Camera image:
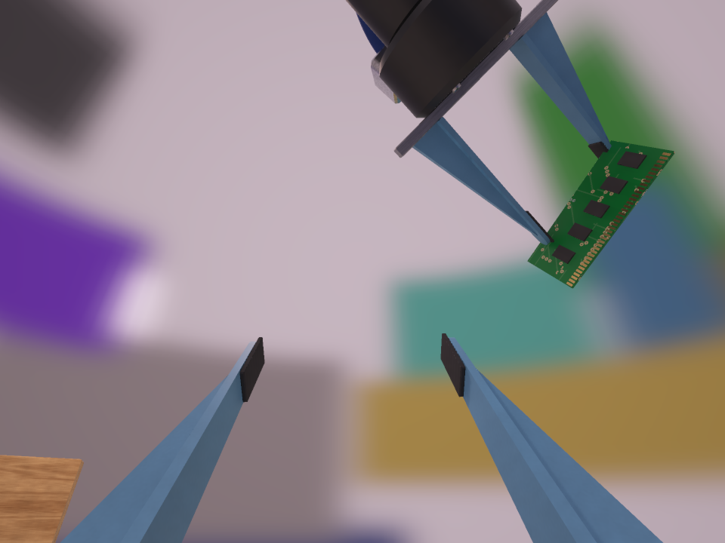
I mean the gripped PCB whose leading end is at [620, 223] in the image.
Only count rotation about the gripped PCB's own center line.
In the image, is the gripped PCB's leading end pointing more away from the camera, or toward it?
Toward
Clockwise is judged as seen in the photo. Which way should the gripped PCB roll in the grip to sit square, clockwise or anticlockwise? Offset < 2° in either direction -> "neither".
Clockwise
